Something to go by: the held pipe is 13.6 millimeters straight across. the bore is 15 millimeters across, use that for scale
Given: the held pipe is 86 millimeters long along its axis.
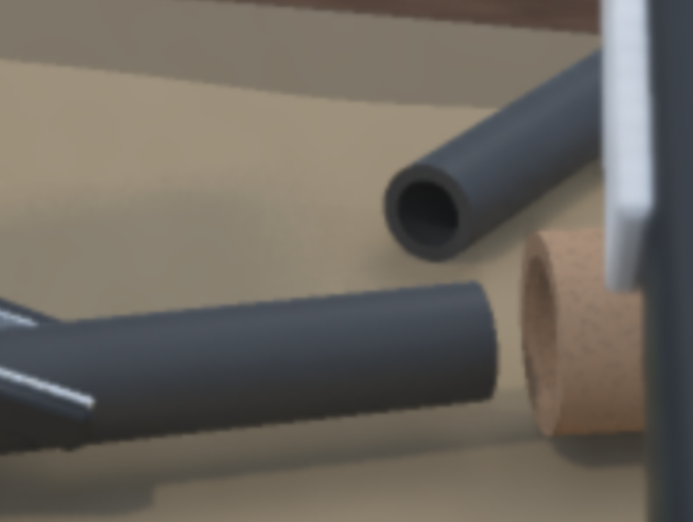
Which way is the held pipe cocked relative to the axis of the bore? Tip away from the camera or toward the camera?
Away
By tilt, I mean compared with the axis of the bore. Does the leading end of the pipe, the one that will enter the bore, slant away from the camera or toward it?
away
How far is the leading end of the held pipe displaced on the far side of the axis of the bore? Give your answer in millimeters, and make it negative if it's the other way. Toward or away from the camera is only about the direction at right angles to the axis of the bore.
+4.3
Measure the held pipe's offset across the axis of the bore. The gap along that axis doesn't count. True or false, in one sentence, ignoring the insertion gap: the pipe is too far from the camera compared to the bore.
True, it is too far from the camera.
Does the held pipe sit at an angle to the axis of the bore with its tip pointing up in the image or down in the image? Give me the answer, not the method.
Up
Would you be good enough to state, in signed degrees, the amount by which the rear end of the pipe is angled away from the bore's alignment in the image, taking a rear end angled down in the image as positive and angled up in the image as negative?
+3°
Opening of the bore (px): [540, 333]
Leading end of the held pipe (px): [479, 341]
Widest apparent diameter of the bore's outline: 136 px
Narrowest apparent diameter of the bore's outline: 27 px
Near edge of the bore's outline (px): [554, 332]
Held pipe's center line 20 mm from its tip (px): [309, 358]
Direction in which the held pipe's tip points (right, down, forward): [0.96, -0.05, 0.26]
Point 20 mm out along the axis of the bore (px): [364, 343]
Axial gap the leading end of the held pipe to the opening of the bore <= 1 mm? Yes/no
No
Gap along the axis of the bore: 6.2 mm
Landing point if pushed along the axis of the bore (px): [533, 337]
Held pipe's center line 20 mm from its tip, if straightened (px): [304, 351]
